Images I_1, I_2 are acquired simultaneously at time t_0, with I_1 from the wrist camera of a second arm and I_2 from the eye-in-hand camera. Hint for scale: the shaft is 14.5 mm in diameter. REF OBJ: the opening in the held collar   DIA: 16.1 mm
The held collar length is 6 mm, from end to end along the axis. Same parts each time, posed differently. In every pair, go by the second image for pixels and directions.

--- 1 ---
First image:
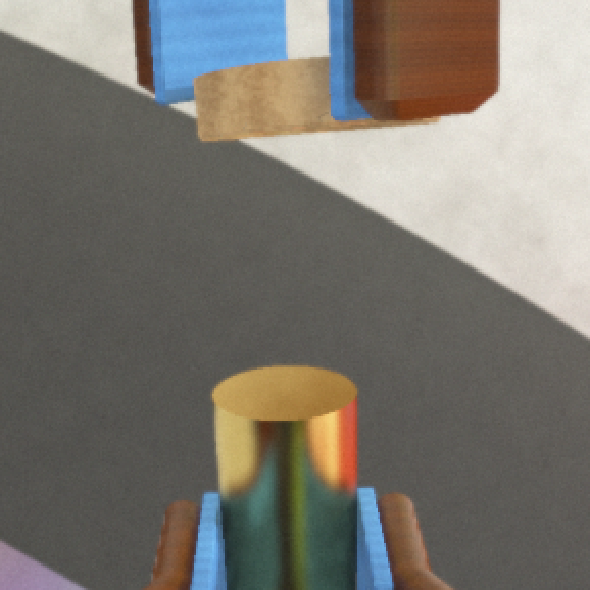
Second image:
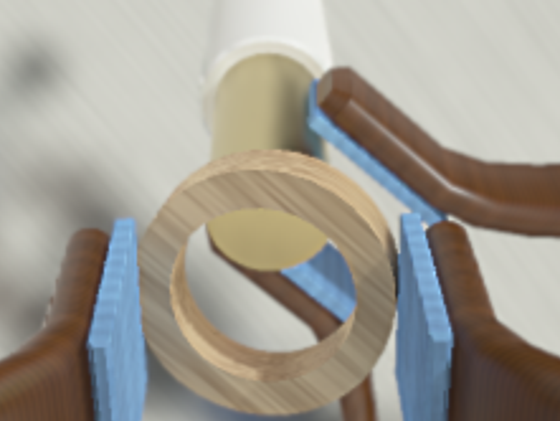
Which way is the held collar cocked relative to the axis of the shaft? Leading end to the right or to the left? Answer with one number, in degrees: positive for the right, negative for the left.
+9
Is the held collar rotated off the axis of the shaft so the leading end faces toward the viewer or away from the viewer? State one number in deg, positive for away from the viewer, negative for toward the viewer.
+4
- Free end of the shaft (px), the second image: (270, 211)
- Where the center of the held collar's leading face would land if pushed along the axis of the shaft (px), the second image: (270, 162)
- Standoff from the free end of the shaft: 25.7 mm

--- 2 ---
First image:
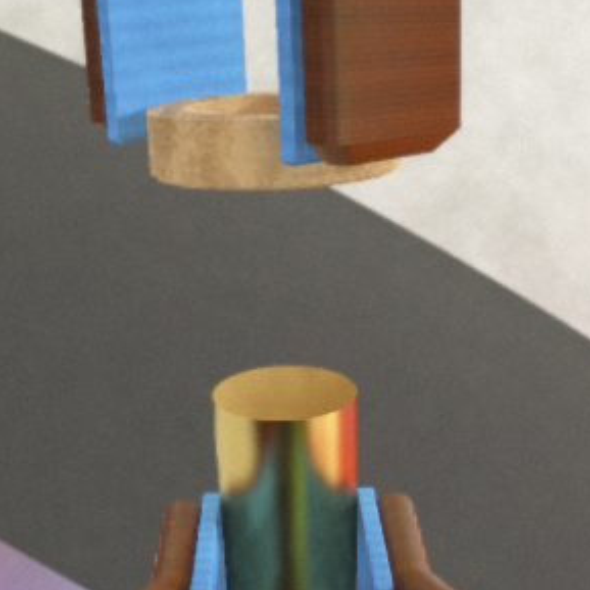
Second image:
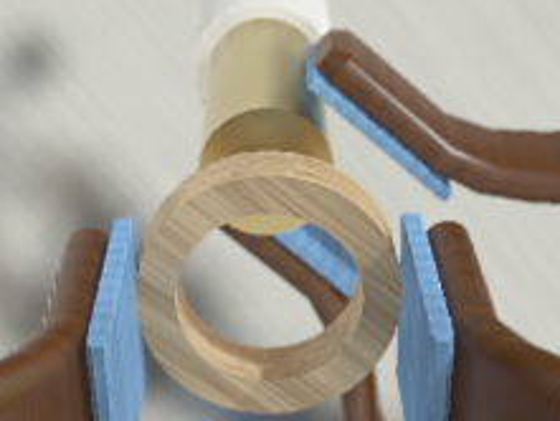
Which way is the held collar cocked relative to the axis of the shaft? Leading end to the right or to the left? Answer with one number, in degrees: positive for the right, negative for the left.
0
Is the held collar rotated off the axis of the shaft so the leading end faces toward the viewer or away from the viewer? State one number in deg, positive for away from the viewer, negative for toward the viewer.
0
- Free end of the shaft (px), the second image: (266, 172)
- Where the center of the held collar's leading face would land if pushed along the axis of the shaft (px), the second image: (266, 172)
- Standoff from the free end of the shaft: 22.9 mm

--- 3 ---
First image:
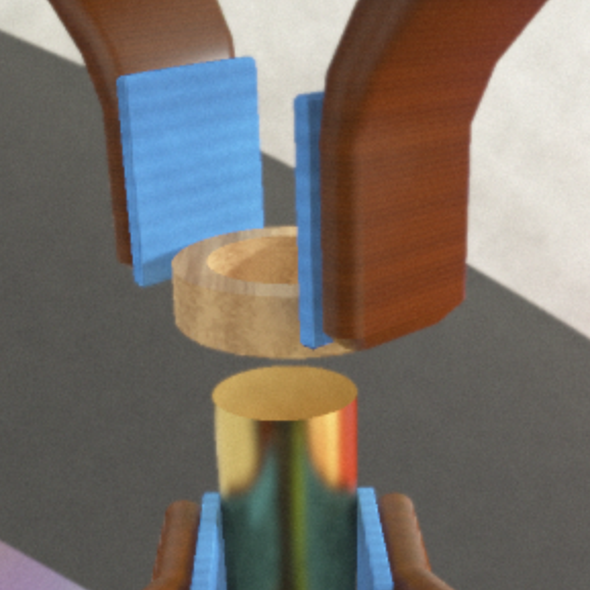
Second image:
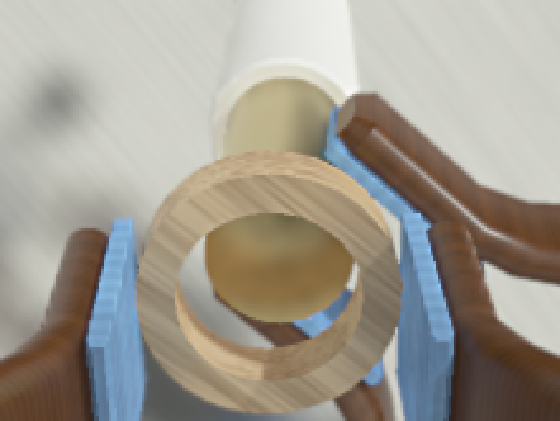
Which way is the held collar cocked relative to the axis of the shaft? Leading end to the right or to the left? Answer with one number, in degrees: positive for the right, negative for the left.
-2
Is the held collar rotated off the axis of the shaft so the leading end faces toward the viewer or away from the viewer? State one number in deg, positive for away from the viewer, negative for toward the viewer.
0
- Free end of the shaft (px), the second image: (279, 255)
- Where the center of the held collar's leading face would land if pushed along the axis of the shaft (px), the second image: (270, 236)
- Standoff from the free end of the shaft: 7.4 mm
